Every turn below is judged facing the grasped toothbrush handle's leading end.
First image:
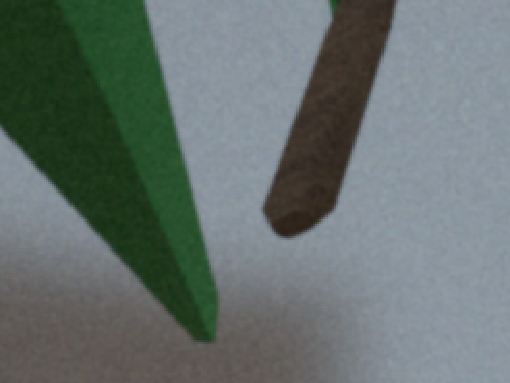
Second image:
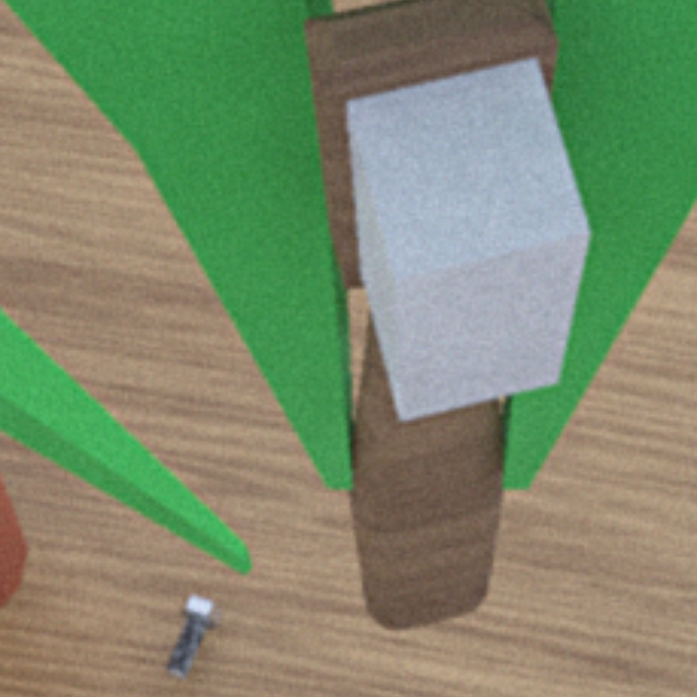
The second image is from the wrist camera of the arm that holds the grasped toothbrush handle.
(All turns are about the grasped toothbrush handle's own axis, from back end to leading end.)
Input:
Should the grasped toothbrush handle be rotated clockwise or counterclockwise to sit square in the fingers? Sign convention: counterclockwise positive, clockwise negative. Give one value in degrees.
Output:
15

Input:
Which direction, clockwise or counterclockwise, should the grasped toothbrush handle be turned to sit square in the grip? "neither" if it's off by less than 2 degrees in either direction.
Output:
counterclockwise
